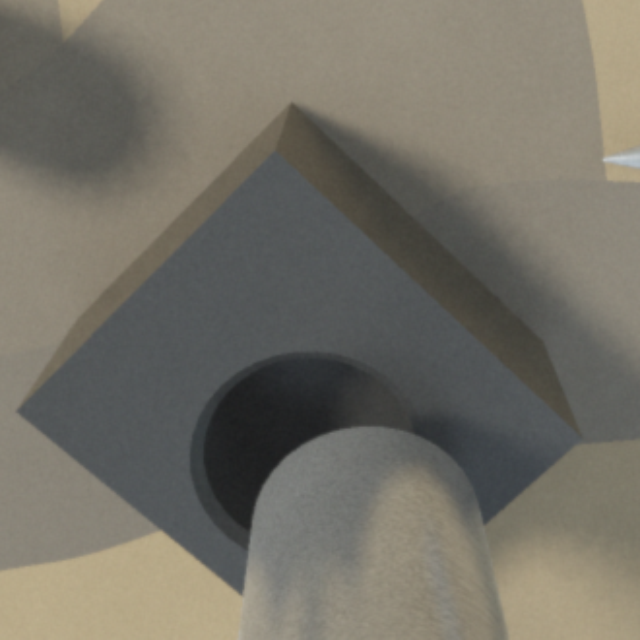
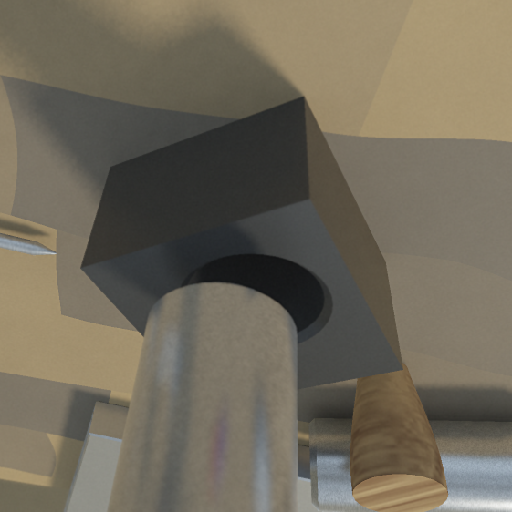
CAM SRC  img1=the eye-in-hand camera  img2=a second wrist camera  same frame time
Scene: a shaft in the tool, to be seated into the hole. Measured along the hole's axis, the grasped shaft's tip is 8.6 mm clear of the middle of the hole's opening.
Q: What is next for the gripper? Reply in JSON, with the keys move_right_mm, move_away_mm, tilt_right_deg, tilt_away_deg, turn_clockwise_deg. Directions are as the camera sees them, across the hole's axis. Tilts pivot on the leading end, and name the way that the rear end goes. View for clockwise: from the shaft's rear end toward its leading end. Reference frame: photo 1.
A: {"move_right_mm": -7.4, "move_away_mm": -2.6, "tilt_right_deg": -2, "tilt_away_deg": -1, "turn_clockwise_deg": 0}
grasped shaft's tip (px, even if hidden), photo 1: (366, 519)
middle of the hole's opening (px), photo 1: (309, 462)
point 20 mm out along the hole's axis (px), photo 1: (301, 555)
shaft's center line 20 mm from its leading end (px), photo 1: (372, 631)
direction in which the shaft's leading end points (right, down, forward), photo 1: [-0.05, -0.27, 0.96]
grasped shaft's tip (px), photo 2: (222, 323)
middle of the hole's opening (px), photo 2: (254, 305)
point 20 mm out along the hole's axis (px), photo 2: (251, 396)
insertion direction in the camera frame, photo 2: [0.10, -0.67, 0.74]
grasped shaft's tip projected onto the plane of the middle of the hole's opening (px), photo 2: (224, 287)
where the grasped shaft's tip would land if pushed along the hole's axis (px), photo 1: (366, 481)
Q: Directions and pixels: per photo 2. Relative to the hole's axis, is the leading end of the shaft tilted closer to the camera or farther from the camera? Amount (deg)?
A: farther, 1°
